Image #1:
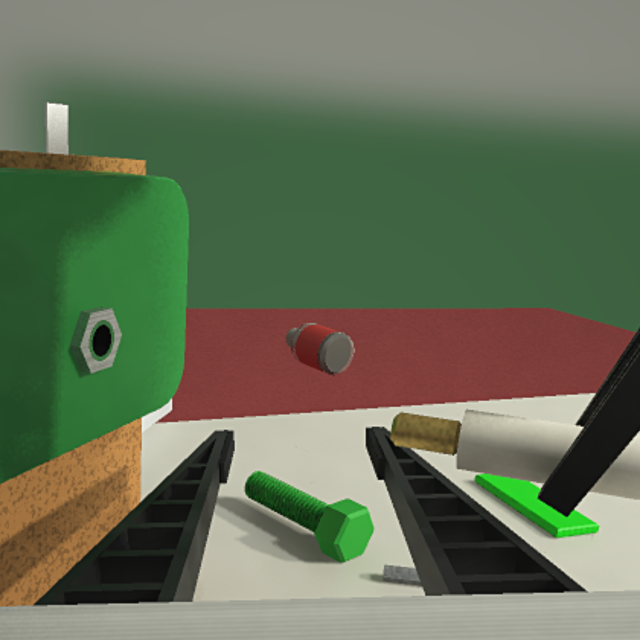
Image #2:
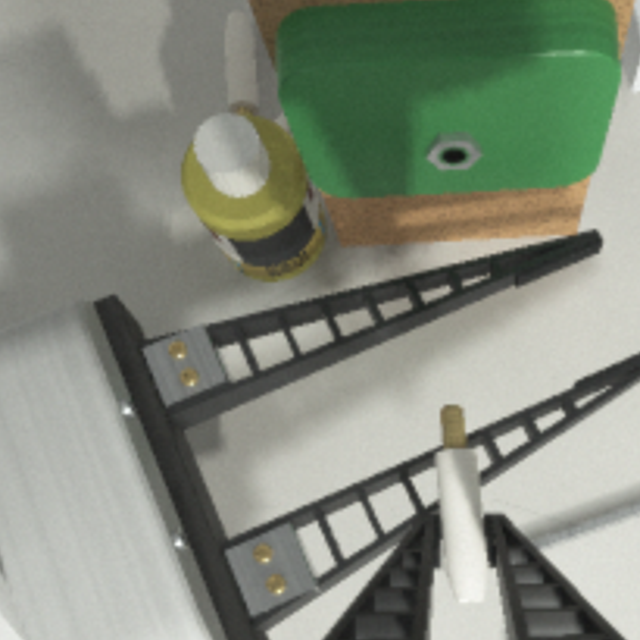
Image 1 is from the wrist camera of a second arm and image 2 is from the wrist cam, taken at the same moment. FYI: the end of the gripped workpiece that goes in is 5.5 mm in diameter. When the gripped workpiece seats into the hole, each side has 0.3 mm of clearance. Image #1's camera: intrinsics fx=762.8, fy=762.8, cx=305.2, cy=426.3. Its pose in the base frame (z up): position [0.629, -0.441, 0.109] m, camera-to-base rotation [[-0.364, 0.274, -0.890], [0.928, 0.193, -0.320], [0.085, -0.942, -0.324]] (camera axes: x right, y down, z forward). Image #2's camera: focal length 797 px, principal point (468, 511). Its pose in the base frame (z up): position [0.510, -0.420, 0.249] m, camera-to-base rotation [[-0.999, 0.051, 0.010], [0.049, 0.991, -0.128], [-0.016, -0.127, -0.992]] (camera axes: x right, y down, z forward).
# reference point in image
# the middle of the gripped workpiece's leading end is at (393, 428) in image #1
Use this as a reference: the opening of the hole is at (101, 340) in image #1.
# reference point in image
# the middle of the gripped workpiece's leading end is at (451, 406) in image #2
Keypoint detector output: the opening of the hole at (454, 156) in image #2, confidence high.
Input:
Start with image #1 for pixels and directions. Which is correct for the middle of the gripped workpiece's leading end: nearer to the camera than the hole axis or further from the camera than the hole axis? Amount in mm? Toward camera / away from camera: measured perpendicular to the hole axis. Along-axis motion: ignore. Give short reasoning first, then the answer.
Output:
Image #1: leading end at (393, 428), hole at (101, 340)
Image #2: leading end at (451, 406), hole at (454, 156)
Let g be the gap along the axis, d the offset away from image #1's camera, and s the offset downward in image #1
s ≈ 5.3 mm
In image #1 it looks 47.0 mm out along the axis: 0.82 g + 0.57 d - 0.01 s = 47.0
In image #2 it looks -3.5 mm across the axis (right is positive): 0.96 d - 0.29 s = -3.5
Solving: g = 58.8 mm, d = -2.0 mm
Answer: 2.0 mm nearer
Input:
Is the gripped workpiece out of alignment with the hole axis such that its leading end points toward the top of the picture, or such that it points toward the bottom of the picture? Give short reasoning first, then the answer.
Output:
Leading end at (393, 428)
30 mm back along its center line: (588, 459)
If it were straight, that would be at (587, 467)
The difference has a component of 7.5 px toward the top of the picture
At about 6.67 px/mm, that's 7.5 / 6.67 = 1.1 mm
Its rear end leans asin(1.1 / 30) = 2° that way, so its leading end points toward the bottom of the picture
Answer: down
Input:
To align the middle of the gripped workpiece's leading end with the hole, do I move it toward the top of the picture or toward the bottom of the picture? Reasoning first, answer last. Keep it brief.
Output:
Leading end at (393, 428), hole at (101, 340)
Gap along the axis ≈ 58.5 mm
Pushed straight in, it lands at (90, 367)
Its miss has a component of 28.2 px toward the bottom of the picture
Scale that way ≈ 5.34 px/mm
Offset = 28.2 / 5.34 = 5.3 mm
Answer: up
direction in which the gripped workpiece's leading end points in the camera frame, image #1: [-0.95, -0.16, 0.29]
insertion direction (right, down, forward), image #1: [-0.93, -0.19, 0.32]
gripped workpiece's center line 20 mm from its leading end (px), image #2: (459, 492)
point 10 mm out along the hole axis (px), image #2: (456, 196)
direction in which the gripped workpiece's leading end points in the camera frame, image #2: [-0.10, -0.98, 0.15]
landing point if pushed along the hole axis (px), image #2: (439, 167)
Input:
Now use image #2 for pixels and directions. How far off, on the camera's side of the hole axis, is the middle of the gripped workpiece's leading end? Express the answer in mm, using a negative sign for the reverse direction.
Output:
-4.5
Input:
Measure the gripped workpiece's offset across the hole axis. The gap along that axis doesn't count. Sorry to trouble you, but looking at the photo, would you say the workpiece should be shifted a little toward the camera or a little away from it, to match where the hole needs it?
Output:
toward
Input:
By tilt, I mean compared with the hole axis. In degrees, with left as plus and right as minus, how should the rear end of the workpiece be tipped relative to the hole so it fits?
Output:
+3°
